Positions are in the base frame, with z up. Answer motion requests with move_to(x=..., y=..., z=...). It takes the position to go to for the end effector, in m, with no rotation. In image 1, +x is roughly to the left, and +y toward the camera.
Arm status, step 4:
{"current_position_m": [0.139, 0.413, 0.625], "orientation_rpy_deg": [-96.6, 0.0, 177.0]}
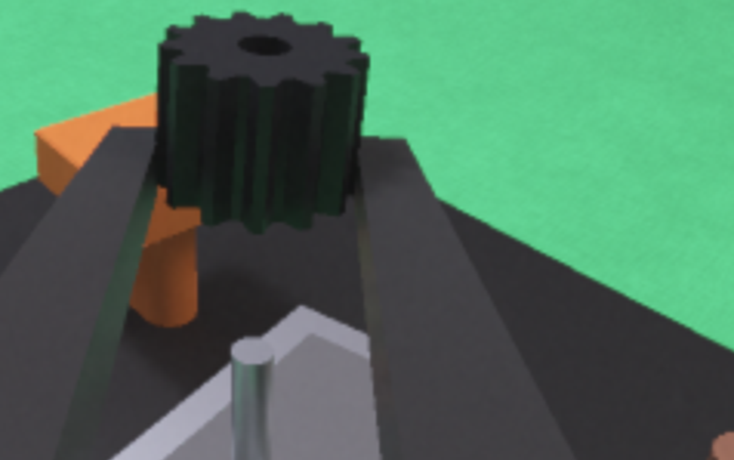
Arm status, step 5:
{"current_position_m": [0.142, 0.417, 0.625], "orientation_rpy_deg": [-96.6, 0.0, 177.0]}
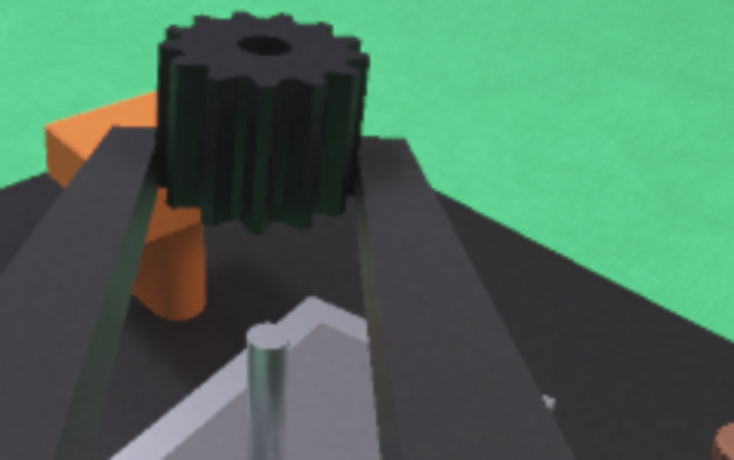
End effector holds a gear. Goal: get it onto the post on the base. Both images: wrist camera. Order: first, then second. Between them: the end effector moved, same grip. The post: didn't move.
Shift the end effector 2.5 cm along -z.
move_to(x=0.142, y=0.417, z=0.600)
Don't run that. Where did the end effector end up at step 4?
[0.139, 0.413, 0.625]
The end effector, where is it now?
[0.142, 0.417, 0.625]
